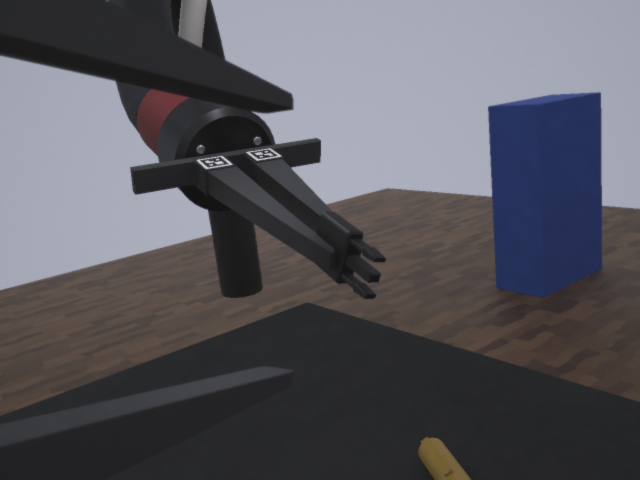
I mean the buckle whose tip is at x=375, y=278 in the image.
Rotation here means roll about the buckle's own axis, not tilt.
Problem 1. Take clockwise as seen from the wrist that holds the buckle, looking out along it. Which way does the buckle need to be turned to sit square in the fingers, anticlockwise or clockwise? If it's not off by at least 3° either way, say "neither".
clockwise

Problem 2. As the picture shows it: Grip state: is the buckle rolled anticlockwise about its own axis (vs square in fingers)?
no

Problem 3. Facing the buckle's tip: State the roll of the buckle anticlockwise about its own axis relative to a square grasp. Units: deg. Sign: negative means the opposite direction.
-12.6
